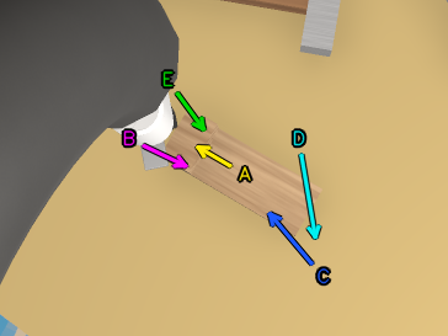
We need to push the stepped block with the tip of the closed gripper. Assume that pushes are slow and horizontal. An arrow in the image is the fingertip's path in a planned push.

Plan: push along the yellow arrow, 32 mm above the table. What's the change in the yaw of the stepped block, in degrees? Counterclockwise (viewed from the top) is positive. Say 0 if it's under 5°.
0
